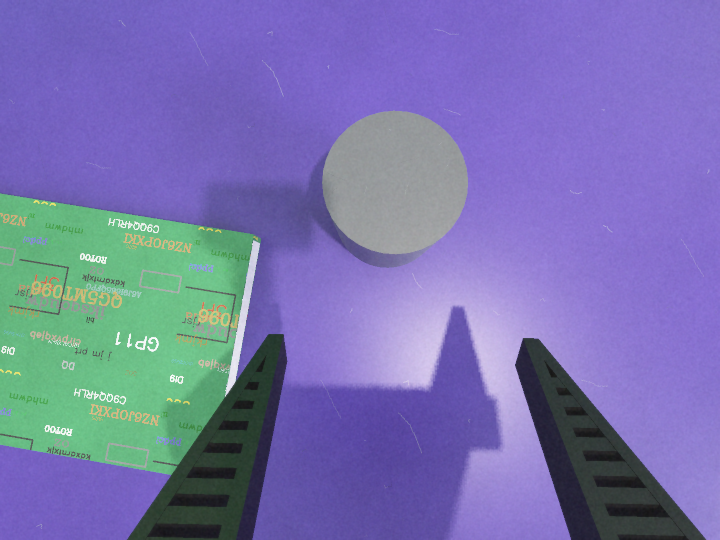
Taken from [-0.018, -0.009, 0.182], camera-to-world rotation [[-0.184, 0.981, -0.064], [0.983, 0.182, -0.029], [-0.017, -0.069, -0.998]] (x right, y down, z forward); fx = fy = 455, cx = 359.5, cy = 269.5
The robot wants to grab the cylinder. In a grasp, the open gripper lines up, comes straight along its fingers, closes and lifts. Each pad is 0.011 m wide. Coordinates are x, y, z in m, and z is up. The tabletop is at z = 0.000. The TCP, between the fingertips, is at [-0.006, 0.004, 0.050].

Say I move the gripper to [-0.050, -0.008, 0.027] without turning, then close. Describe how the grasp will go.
It's held firmly, and lifts cleanly.

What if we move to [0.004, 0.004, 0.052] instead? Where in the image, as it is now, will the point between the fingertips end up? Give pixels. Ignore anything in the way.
[396, 384]

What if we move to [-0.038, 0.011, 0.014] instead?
[429, 255]

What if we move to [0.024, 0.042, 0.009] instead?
[481, 437]

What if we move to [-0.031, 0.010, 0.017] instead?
[425, 275]

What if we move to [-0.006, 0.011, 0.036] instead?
[420, 349]

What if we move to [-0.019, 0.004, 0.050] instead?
[410, 303]

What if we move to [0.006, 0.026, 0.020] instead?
[451, 386]
